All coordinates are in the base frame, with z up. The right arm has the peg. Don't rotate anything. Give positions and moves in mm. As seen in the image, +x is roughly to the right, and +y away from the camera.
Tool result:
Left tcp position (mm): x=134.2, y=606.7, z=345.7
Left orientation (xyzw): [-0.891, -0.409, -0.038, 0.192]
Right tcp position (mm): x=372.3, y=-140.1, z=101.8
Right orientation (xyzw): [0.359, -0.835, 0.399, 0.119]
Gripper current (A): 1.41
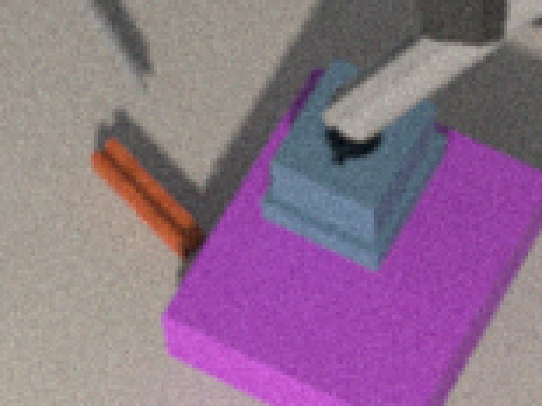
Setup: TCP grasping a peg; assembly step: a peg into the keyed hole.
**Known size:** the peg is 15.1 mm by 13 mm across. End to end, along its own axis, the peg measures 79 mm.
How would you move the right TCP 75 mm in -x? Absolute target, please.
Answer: x=297.3, y=-140.1, z=101.8
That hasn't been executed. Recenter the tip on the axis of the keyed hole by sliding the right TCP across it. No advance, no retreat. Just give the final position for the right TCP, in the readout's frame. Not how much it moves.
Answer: x=372.4, y=-140.0, z=101.8
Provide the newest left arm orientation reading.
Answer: [-0.891, -0.409, -0.038, 0.192]
